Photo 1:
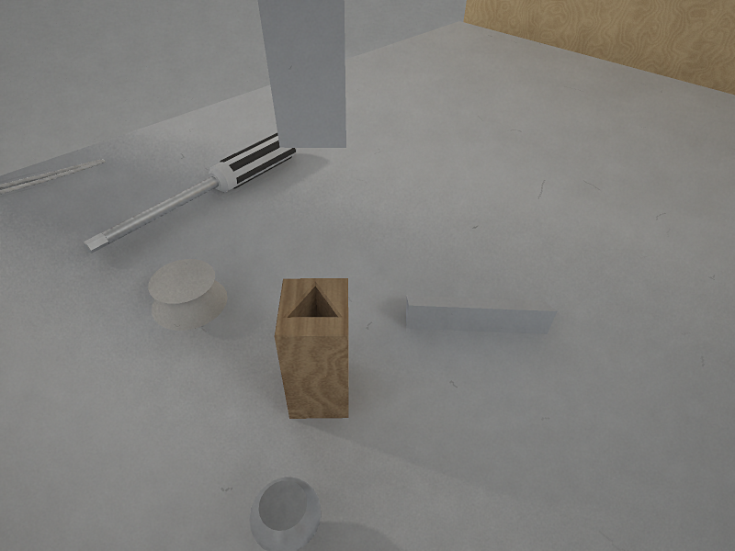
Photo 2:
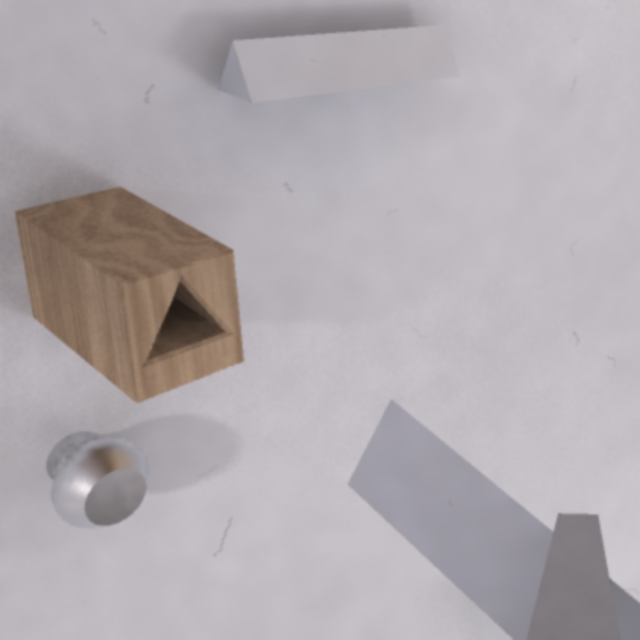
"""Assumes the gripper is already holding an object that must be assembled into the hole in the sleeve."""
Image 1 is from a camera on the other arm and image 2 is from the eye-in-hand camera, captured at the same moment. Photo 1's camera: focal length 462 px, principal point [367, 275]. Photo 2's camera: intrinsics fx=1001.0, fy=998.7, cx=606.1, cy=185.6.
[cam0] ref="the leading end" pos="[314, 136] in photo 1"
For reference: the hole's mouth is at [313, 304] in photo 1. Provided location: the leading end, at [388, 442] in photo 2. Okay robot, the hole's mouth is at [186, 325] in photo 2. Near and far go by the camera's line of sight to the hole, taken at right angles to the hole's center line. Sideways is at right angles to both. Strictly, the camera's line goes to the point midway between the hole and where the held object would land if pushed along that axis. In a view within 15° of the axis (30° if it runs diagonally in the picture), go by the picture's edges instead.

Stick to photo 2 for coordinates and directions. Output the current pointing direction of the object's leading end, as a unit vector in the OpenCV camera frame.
[-0.74, -0.39, 0.56]

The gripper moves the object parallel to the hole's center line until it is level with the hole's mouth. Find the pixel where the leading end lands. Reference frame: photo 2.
[203, 319]

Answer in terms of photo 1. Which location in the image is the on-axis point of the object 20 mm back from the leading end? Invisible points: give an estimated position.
[307, 56]

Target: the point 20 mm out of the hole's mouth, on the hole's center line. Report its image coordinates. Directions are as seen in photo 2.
[238, 361]

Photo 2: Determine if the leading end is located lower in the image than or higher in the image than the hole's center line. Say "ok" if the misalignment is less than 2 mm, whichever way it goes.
higher

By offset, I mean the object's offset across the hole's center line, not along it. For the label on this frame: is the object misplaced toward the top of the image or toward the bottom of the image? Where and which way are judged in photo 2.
Top

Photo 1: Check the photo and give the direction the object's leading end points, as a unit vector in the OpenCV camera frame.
[-0.02, 0.61, 0.79]

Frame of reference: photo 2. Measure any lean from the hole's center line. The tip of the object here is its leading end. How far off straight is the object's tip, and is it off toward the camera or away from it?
6°, toward the camera

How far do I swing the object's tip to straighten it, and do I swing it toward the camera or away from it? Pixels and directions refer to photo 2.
6°, away from the camera

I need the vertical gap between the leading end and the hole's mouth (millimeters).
62

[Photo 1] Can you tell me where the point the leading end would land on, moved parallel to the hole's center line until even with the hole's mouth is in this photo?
[324, 304]

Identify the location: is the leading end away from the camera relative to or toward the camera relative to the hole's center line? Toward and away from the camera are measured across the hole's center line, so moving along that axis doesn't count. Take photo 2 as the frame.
away

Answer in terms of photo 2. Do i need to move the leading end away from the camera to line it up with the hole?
no

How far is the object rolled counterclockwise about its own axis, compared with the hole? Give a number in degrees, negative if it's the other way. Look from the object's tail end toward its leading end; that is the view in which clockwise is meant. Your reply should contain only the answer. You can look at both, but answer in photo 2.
0

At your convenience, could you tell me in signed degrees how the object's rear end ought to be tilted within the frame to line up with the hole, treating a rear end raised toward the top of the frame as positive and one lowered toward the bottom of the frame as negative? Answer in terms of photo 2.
+5°
